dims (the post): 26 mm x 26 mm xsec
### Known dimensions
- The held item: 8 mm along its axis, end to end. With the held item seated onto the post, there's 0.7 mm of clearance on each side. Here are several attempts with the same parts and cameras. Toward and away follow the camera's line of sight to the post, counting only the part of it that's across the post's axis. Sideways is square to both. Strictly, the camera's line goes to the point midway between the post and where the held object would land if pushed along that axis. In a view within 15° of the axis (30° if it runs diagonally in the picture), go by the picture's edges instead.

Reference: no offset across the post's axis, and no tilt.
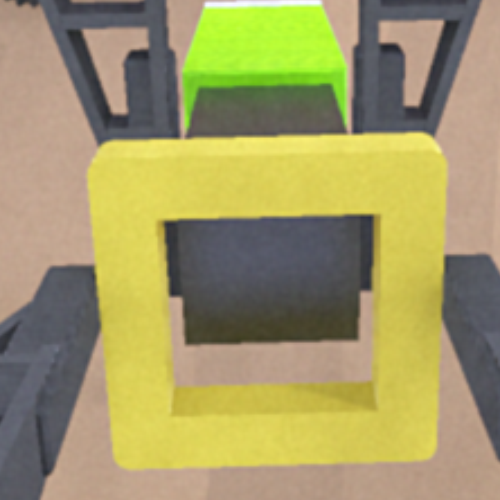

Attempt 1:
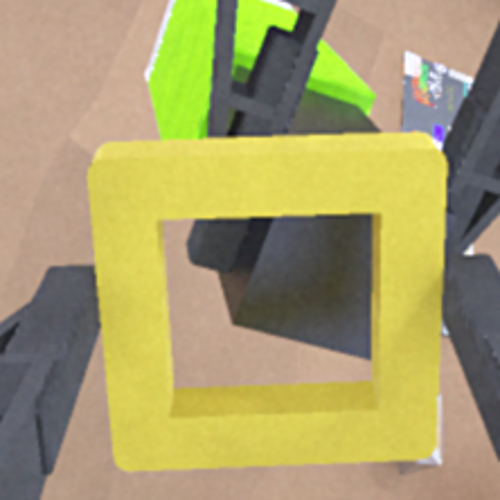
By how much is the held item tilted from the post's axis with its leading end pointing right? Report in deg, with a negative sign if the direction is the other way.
5.9

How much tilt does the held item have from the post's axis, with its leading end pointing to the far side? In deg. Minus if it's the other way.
6.1

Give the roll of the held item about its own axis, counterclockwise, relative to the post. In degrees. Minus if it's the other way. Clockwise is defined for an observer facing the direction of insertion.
21.9

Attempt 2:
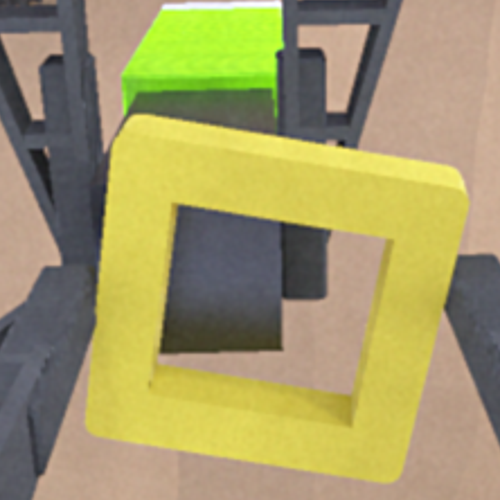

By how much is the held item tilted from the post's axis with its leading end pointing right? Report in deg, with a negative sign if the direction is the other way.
3.5

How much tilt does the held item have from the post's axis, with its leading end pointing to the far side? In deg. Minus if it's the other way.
-2.6

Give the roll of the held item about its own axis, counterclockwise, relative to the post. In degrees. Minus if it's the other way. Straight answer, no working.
-10.5

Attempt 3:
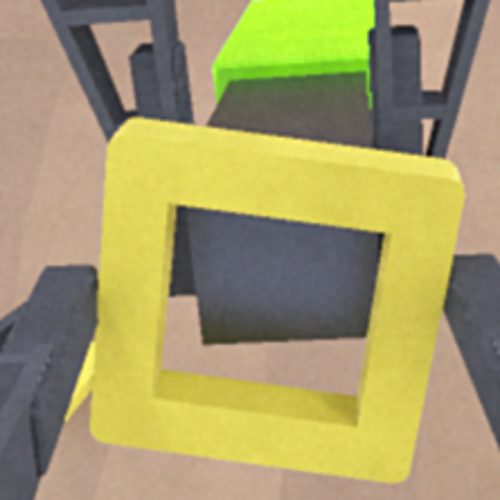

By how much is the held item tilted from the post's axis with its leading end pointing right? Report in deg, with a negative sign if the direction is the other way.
0.0

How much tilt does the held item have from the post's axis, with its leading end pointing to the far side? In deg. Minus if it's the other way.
0.0

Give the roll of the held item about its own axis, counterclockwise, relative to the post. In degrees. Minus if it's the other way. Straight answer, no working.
-11.6

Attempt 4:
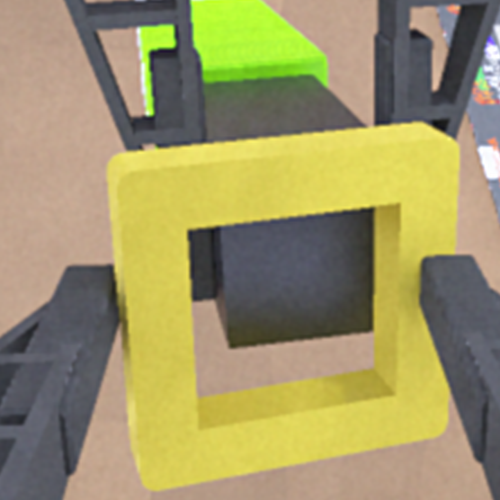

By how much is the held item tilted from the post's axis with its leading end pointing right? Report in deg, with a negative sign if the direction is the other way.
-6.6

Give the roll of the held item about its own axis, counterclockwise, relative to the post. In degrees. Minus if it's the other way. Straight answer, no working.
-1.3

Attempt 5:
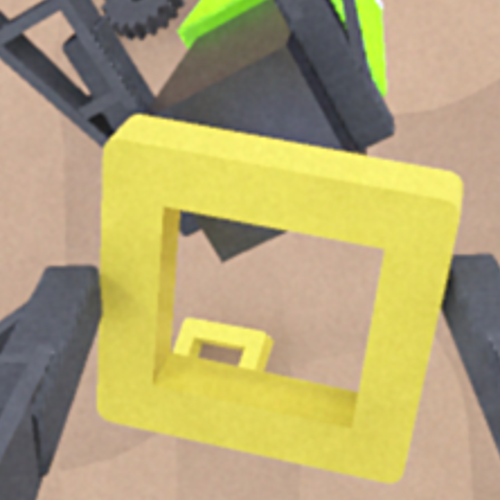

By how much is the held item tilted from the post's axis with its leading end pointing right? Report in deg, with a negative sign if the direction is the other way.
6.0

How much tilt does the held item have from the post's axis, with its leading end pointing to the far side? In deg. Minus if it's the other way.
-5.6

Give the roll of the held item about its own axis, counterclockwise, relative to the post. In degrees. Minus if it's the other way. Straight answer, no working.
-35.8

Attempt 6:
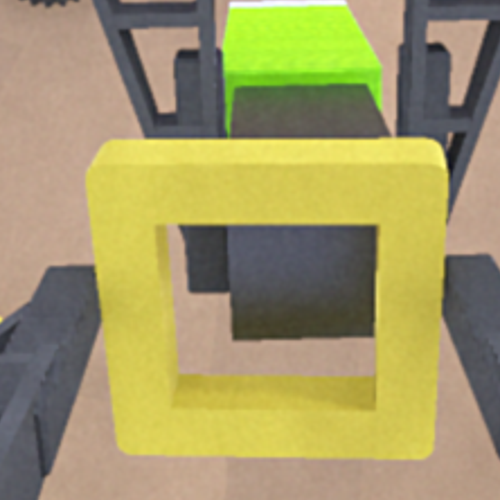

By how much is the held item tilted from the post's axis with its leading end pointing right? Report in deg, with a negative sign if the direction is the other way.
4.8

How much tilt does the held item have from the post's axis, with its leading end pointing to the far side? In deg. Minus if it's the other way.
-5.7

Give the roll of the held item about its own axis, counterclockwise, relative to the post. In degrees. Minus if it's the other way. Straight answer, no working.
0.0

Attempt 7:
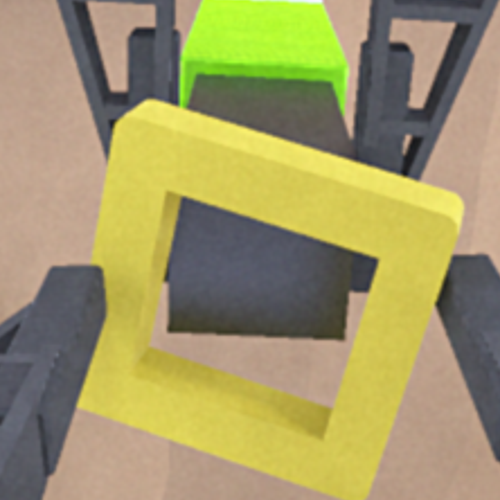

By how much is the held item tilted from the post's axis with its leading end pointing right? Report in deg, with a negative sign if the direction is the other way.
14.3

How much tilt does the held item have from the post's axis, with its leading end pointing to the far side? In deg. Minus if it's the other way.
-1.7

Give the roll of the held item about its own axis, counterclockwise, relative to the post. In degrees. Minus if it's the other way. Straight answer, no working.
-10.5
